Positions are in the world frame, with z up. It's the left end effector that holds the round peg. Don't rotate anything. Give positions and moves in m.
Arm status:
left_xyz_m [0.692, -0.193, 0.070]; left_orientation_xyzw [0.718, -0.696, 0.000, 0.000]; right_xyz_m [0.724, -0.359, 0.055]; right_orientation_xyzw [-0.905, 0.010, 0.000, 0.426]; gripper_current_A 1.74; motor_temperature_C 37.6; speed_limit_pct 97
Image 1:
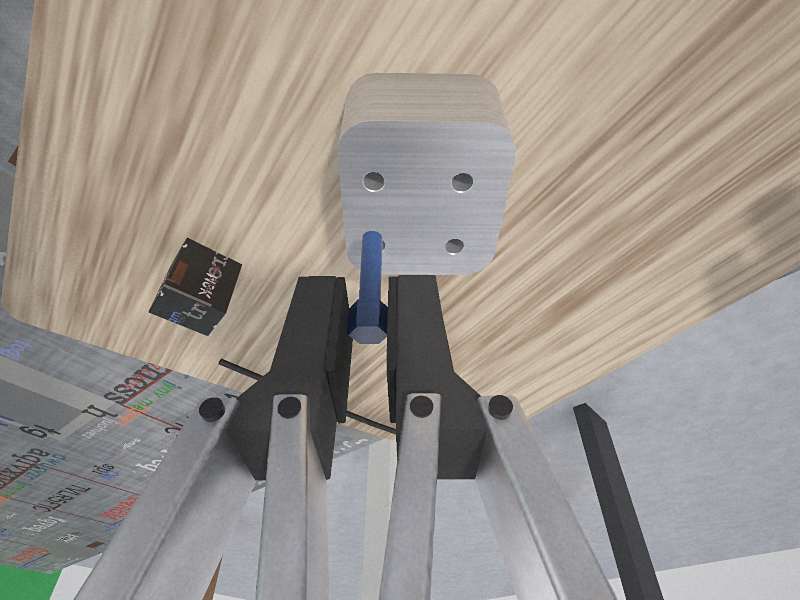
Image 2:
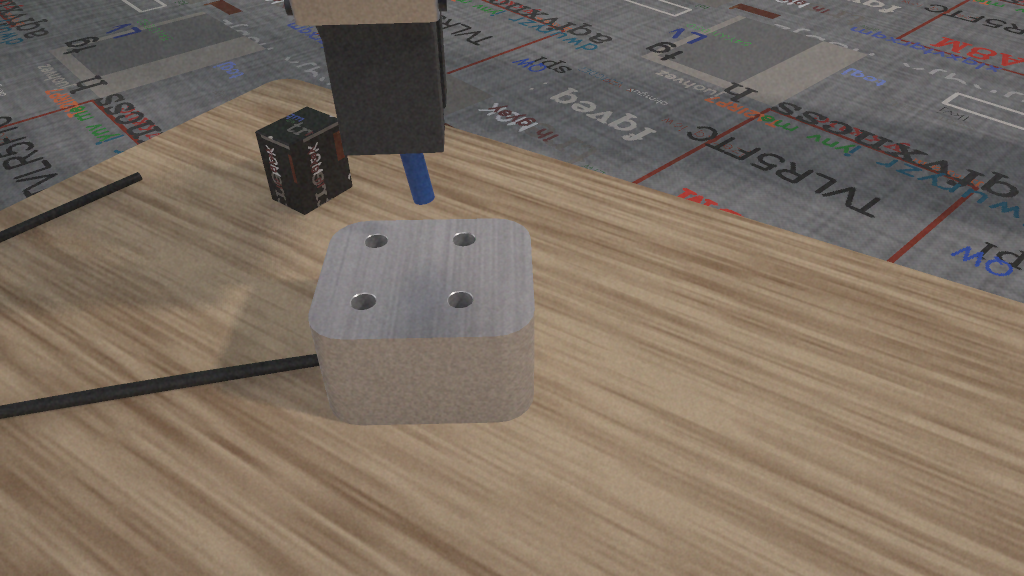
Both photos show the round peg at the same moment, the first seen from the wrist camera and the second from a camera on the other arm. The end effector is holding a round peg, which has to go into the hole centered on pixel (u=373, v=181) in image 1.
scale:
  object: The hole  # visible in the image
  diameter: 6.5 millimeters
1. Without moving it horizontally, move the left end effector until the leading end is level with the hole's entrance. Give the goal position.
[0.692, -0.193, 0.056]
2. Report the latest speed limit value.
97%
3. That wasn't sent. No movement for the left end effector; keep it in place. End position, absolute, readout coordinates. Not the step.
[0.692, -0.193, 0.070]
